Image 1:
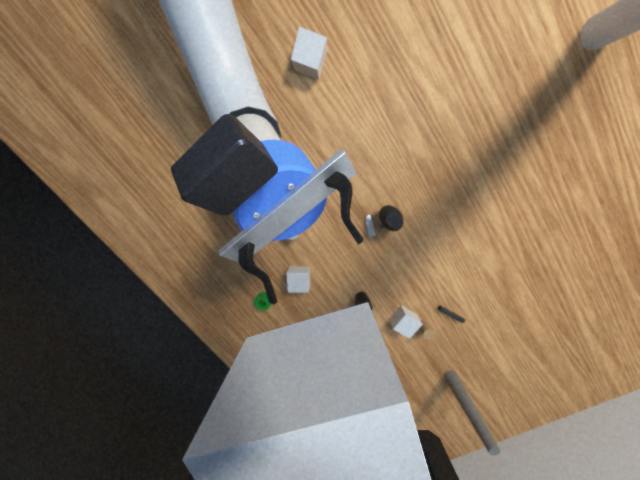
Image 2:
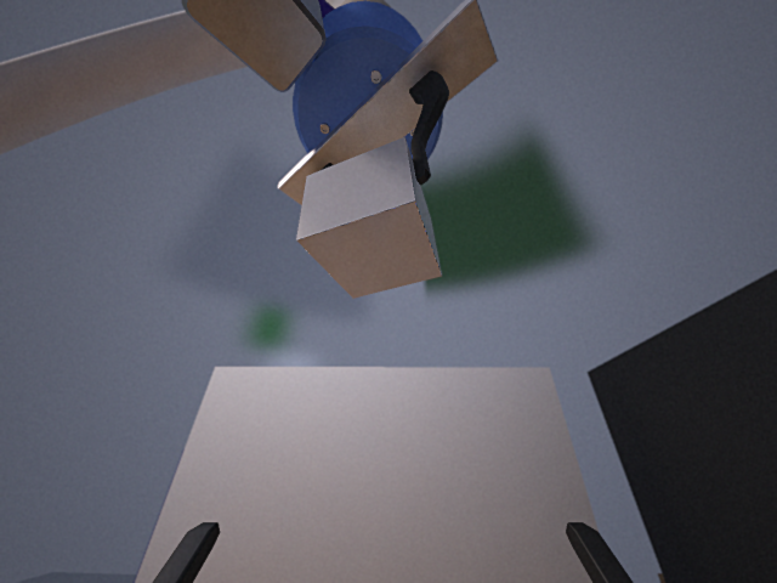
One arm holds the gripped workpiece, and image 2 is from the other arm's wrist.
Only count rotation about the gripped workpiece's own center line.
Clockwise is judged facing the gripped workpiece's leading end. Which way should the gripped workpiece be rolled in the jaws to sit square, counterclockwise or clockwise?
counterclockwise
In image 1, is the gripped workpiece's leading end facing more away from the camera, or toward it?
away
